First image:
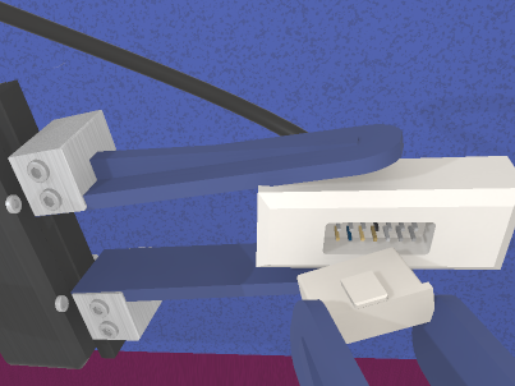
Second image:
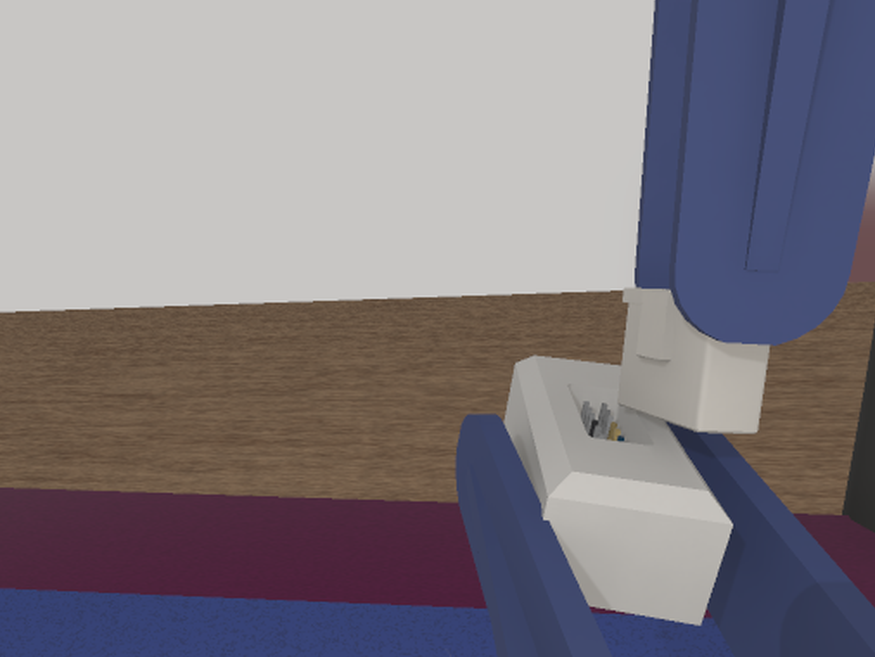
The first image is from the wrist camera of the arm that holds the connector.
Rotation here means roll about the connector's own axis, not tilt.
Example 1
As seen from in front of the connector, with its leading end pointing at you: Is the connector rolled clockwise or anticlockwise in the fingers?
clockwise

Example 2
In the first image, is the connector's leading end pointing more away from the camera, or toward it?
away
